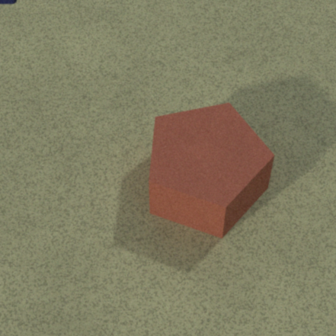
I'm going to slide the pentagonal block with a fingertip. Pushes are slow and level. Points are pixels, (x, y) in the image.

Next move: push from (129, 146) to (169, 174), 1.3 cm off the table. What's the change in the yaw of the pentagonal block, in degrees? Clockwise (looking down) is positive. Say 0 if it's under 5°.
-8
